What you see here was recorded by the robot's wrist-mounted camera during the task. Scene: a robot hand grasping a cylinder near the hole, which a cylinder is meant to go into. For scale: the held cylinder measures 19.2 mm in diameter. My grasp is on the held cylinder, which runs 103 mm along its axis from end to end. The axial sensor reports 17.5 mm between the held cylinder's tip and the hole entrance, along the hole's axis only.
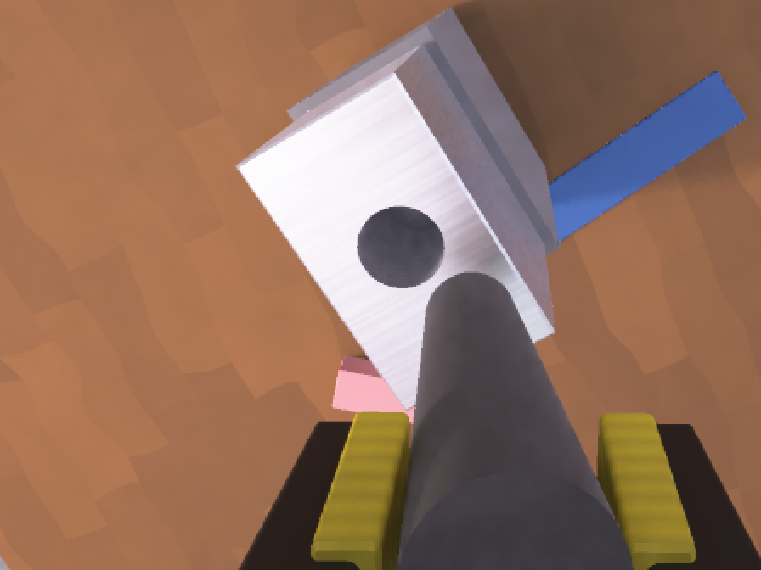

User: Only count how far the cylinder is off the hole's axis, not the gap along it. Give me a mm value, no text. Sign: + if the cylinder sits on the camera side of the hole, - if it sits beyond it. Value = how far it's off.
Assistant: -4.9
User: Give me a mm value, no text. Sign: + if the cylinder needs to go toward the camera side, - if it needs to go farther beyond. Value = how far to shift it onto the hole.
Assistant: 4.9
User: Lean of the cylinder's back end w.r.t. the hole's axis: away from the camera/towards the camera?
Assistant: towards
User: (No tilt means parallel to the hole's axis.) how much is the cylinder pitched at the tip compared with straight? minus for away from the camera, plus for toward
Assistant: -14°
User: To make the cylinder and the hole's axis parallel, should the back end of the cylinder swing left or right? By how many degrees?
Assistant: 1° left
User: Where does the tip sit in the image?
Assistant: (470, 317)
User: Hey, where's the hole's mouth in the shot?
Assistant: (400, 247)
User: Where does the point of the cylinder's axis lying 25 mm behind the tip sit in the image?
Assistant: (475, 346)
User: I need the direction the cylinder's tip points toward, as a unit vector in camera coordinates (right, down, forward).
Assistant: [-0.08, -0.01, 1.00]
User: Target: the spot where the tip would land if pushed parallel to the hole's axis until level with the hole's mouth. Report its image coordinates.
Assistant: (474, 284)
